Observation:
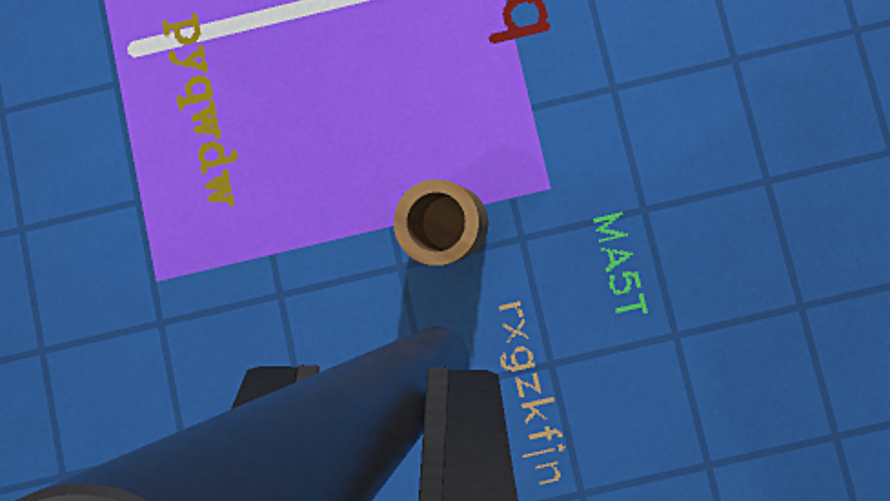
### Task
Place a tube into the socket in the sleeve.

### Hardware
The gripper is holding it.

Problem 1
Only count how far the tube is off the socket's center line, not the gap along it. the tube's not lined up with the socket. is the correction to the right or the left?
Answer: to the left
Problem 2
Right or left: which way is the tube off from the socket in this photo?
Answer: It's off to the right.
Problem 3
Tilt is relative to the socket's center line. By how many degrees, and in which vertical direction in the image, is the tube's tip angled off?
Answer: 2° down
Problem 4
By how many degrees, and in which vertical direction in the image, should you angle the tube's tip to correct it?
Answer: 2° up
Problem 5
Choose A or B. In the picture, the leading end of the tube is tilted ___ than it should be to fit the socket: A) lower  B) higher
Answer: A
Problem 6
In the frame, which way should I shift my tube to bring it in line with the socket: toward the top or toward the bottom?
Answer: top
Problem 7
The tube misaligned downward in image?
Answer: Yes
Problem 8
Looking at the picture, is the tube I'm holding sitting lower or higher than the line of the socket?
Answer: lower
